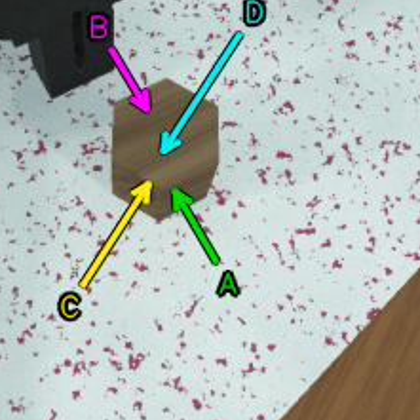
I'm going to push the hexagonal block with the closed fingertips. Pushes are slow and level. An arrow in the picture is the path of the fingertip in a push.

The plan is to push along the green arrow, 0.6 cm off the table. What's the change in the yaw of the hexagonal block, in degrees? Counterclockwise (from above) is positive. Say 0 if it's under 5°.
0
